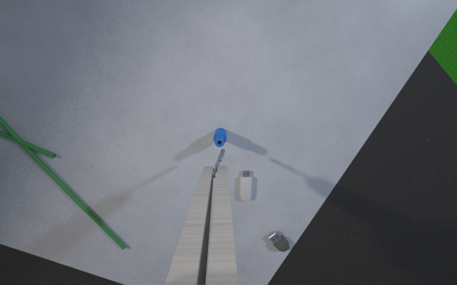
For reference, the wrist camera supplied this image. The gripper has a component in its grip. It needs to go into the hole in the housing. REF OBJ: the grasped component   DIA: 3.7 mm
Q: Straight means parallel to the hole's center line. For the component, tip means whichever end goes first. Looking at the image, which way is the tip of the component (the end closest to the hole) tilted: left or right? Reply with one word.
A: right
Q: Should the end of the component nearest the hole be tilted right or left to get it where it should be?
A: left
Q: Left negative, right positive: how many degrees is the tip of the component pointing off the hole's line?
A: 6.3°
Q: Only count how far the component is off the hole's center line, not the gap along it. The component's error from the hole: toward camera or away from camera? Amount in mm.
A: Away from camera, 6.2 mm.
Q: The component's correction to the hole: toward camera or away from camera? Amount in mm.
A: Toward camera, 6.2 mm.
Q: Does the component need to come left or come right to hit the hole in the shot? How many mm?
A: Left, 3.9 mm
